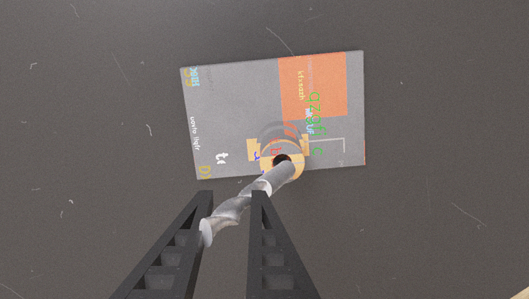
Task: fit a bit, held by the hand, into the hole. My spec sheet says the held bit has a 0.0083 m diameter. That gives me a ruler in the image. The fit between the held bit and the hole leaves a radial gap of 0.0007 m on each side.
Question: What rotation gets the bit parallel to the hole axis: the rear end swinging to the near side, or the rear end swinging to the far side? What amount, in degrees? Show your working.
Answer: Leading end at [287, 169]
50 mm back along its center line: [248, 199]
If it were straight, that would be at [295, 223]
The difference has a component of 25.7 px to the near side
At about 2.6 px/mm, that's 25.7 / 2.6 = 9.9 mm
Its rear end leans asin(9.9 / 50) = 11° that way, so its leading end points to the far side
So: Far side, 11 deg
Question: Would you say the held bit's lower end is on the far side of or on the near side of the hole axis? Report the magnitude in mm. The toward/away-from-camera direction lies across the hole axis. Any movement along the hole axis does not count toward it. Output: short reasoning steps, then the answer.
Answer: Leading end at [287, 169], hole at [282, 163]
Gap along the axis ≈ 14.2 mm
Pushed straight in, it lands at [285, 158]
Its miss has a component of 4.7 px to the near side
Scale that way ≈ 1.92 px/mm
Offset = 4.7 / 1.92 = 2.4 mm
So: Near side, 2.4 mm
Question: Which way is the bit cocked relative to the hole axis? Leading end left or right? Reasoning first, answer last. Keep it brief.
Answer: Leading end at [287, 169]
50 mm back along its center line: [248, 199]
If it were straight, that would be at [295, 223]
The difference has a component of 43.0 px left
At about 2.9 px/mm, that's 43.0 / 2.9 = 14.8 mm
Its rear end leans asin(14.8 / 50) = 17° that way, so its leading end points right
So: Right
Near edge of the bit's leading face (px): [286, 161]
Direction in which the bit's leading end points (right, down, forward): [0.32, -0.17, 0.93]
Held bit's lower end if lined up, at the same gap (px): [283, 174]
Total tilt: 21 deg
